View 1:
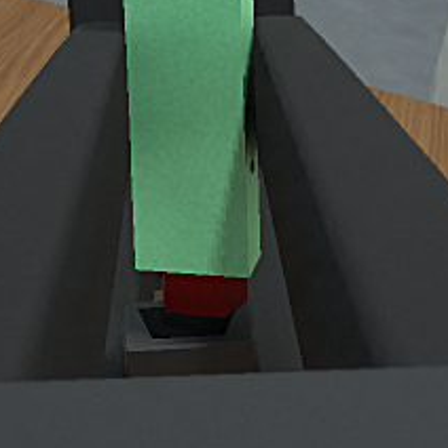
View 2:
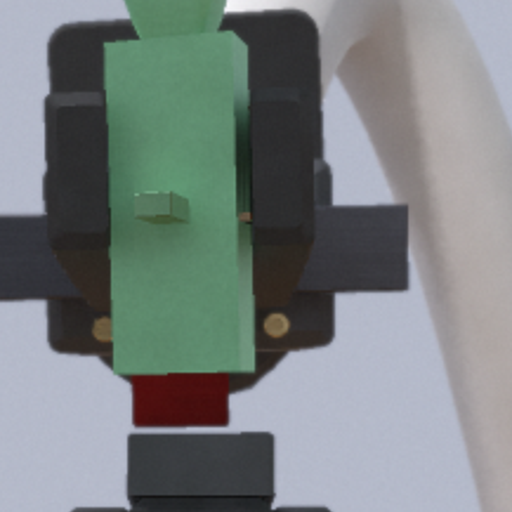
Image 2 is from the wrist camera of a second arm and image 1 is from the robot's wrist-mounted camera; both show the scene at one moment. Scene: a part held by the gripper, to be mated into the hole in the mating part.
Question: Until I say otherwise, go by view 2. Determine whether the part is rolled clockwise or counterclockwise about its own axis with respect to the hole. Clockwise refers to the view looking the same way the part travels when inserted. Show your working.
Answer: Across its tip, its midline runs from (142, 427) to (231, 426)
Matched to the hole, that would run from (140, 427) to (232, 425)
So it's rolled about 15° clockwise
Final answer: Clockwise
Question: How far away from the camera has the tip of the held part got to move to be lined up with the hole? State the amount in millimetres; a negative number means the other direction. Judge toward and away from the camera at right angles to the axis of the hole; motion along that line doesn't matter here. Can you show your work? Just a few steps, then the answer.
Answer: View 2: tip at (186, 426), hole at (200, 439)
View 1: tip at (200, 307), hole at (188, 320)
Let g be the gap along the axis, d the offset away from view 2's camera, and s the offset to the right in view 2
s ≈ -1.7 mm
In view 2 it looks 1.5 mm out along the axis: 0.98 g - 0.2 d = 1.5
In view 1 it looks 1.5 mm out along the axis: 0.77 g - 0.64 d + 0.01 s = 1.5
Solving: g = 1.4 mm, d = -0.7 mm
Final answer: +0.7
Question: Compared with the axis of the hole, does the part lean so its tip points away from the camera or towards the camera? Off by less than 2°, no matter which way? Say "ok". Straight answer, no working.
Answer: Away
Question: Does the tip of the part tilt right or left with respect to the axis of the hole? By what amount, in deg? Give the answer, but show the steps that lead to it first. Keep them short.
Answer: Tip at (186, 426)
30 mm back along its center line: (179, 167)
If it were straight, that would be at (186, 185)
The difference has a component of 6.2 px left
At about 8.44 px/mm, that's 6.2 / 8.44 = 0.7 mm
Its tail end leans asin(0.7 / 30) = 1° that way, so its tip points right
Final answer: 1° right
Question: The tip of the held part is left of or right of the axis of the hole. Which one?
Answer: Left
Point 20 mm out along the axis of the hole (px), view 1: (179, 192)
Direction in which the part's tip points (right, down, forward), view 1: [0.04, 0.99, 0.12]
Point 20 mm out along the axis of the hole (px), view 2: (200, 276)
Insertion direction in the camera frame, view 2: [0.00, 0.98, -0.21]
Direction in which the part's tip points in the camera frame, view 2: [0.02, 1.00, 0.05]
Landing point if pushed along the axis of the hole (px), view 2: (186, 438)
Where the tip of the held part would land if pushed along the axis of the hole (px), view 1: (201, 316)
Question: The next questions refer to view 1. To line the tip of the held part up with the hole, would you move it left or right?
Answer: Left
